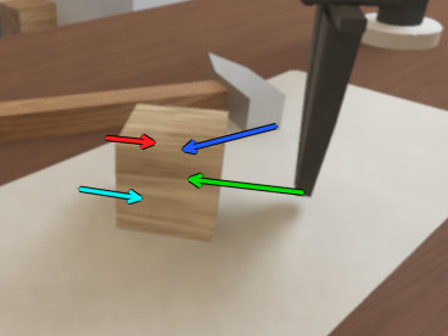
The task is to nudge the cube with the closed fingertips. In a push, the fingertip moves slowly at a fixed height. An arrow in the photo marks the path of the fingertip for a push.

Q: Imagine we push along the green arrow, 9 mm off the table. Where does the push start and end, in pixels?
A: From (301, 192) to (190, 179)

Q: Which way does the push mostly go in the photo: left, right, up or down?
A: left

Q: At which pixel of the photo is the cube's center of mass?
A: (173, 169)

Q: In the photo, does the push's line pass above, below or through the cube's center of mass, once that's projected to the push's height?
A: Above it

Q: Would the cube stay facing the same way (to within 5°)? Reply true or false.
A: false
